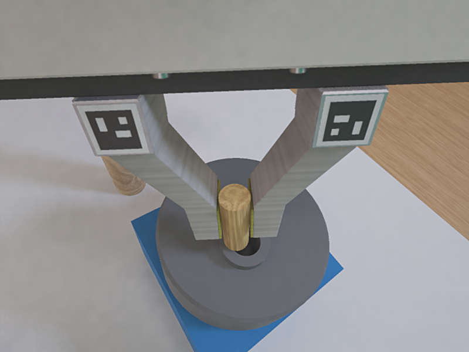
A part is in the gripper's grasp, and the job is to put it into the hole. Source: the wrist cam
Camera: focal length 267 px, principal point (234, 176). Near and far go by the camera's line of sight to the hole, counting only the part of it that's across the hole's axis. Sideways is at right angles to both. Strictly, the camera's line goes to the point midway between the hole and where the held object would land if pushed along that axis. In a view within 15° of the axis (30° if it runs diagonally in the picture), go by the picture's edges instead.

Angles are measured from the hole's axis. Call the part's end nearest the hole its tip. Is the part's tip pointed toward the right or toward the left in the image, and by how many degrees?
Toward the right, 8.6°
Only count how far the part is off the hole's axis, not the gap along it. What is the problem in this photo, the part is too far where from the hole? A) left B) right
A
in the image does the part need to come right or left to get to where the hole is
right
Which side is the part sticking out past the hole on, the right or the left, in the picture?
left
